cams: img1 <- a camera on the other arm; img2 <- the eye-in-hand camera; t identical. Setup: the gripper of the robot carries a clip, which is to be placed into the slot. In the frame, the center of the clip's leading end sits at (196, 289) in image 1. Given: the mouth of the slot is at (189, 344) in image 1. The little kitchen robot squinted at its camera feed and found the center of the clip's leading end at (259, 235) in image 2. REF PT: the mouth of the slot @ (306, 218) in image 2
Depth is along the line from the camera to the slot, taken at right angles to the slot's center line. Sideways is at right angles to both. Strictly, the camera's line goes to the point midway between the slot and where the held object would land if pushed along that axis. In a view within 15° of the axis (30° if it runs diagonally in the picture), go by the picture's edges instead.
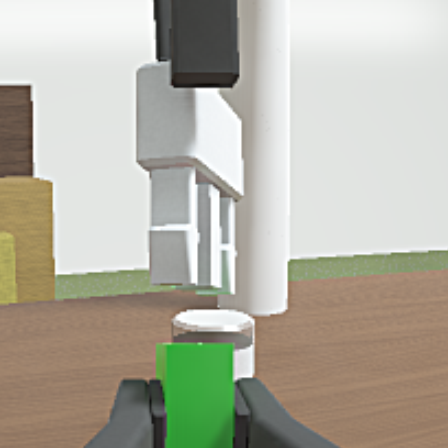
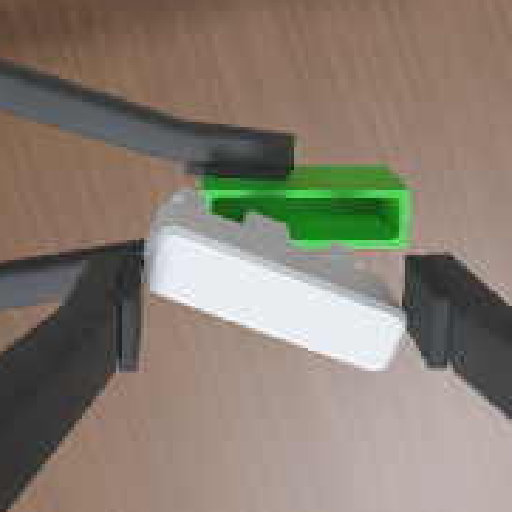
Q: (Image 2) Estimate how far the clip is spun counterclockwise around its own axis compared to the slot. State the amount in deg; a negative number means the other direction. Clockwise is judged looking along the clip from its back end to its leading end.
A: -21
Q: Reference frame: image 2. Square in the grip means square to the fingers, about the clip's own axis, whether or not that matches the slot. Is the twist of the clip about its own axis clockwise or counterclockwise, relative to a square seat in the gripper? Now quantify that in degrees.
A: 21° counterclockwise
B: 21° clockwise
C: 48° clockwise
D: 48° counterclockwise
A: B
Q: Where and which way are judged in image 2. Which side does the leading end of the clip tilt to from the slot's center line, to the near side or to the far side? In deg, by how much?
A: 0°
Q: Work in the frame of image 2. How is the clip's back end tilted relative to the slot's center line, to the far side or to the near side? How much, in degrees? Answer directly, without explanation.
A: 0°
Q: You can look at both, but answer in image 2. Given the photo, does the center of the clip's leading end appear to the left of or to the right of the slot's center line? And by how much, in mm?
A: Left, 9 mm
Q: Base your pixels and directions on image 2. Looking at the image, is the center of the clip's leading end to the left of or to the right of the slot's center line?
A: Left
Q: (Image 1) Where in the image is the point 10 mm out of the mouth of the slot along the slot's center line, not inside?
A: (189, 291)
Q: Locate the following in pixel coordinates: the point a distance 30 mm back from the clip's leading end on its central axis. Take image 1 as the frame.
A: (194, 125)
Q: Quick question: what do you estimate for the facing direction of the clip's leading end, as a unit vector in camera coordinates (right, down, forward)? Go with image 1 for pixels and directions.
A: [0.00, 1.00, -0.05]
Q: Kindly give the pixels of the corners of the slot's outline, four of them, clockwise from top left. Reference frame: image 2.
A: (210, 197), (401, 197), (399, 240), (209, 240)
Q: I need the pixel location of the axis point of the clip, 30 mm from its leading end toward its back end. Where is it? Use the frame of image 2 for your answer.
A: (273, 289)
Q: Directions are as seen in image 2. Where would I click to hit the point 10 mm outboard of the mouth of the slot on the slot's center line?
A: (312, 233)
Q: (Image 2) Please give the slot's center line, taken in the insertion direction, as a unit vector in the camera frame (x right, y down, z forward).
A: [0.04, -0.19, 0.98]
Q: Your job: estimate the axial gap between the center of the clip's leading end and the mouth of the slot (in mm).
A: 10 mm
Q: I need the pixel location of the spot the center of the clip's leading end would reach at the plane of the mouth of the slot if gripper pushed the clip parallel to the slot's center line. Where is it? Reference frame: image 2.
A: (255, 221)
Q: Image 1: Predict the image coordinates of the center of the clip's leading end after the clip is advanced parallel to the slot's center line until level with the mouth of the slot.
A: (196, 344)
